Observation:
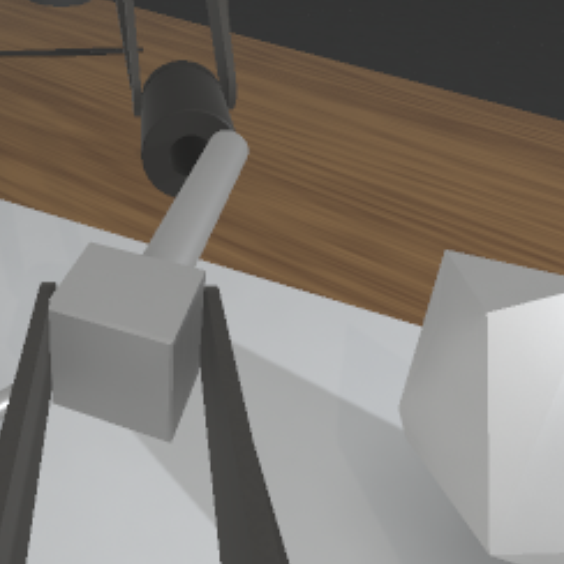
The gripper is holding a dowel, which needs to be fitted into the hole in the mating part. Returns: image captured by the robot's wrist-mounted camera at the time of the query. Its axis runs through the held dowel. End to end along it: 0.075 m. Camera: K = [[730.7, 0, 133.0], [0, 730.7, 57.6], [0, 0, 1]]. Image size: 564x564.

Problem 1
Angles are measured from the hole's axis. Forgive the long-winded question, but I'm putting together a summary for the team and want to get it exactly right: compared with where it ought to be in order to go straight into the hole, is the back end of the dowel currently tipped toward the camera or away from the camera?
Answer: Away

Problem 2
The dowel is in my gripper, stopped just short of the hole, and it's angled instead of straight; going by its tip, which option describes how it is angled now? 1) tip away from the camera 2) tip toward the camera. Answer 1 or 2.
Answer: 2

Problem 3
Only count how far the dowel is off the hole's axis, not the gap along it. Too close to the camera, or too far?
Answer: Too close.

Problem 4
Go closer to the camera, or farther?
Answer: Farther.

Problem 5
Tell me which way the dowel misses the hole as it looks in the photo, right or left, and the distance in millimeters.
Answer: Right, 9.8 millimeters

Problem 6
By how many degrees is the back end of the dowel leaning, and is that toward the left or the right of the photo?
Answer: 22°, toward the left.
